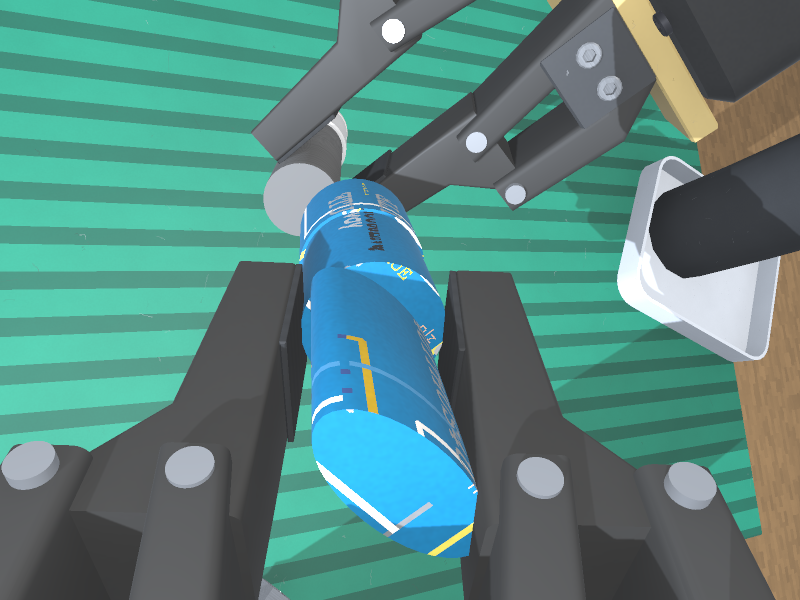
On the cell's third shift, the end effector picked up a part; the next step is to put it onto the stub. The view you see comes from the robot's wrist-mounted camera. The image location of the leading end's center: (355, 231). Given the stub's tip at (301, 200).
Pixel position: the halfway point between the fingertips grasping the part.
(374, 317)

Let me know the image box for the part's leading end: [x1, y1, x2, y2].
[300, 178, 408, 281]

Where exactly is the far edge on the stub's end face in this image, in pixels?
(298, 236)

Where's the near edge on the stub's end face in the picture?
(304, 163)

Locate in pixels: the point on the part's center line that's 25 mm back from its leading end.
(364, 278)

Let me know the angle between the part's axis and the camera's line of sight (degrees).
20.0

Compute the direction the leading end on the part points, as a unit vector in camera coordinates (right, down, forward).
[-0.13, -0.43, 0.89]

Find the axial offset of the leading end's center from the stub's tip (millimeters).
6.8

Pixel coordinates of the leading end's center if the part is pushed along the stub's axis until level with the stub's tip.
(355, 222)

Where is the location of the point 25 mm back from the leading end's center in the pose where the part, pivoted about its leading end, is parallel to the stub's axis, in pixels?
(356, 275)

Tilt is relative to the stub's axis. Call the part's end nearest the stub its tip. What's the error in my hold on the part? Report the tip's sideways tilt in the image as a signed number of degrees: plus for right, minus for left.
-3.6°

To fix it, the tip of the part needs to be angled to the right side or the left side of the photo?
It needs to be angled to the right side.

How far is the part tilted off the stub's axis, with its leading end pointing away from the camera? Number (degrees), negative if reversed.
-0.8

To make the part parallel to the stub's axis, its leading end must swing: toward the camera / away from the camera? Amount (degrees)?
0.8° away

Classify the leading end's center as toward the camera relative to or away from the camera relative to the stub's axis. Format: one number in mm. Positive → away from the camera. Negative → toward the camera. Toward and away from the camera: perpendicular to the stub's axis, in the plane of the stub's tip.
3.4

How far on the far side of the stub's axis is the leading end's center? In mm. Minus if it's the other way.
3.4

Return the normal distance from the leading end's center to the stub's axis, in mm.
12.9
